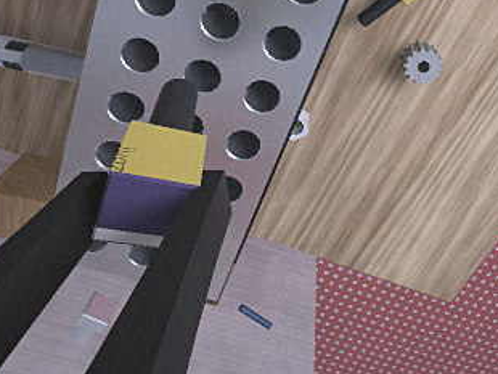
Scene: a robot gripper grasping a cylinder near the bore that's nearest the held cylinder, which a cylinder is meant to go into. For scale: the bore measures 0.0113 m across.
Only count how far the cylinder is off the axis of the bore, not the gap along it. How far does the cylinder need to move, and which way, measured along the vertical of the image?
4.8 mm toward the bottom
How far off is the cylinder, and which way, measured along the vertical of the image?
4.8 mm toward the top
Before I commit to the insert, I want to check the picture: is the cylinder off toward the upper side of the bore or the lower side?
It's off toward the upper side in the picture.
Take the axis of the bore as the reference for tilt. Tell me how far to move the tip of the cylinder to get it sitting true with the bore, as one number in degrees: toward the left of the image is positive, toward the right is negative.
-10°
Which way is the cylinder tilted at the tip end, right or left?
Left
